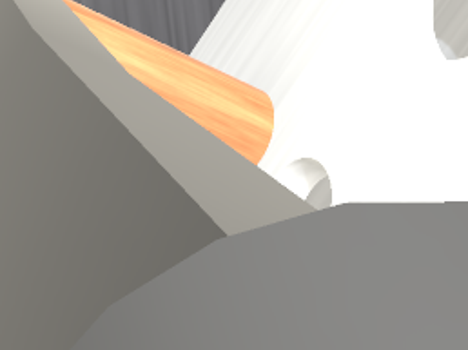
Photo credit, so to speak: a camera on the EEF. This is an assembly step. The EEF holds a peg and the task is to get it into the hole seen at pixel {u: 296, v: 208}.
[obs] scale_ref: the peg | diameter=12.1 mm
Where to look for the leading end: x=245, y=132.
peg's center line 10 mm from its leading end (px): x=181, y=102
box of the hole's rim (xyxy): [263, 157, 331, 261]
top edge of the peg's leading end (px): x=261, y=90
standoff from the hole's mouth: 0.2 mm
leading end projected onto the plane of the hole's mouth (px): x=246, y=132
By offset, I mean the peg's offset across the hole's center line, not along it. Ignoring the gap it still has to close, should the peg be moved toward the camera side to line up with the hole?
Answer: Yes
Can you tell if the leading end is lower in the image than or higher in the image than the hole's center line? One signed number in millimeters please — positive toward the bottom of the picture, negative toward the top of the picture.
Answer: -6.0
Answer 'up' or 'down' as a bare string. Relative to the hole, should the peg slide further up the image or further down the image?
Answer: down
